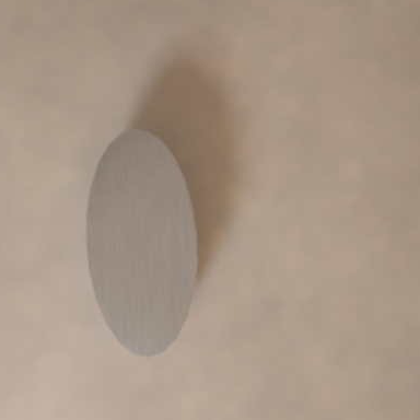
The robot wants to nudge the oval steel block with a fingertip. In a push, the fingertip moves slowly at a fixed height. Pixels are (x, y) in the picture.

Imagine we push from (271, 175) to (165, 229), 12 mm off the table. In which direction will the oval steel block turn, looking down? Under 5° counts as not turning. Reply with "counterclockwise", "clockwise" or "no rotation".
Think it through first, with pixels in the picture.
In the picture, it goes mostly left.
The center of mass is at (144, 237).
The push's line passes through the center of mass.
Pushing left, through the center of mass, slides it with almost no turn.
Answer: no rotation
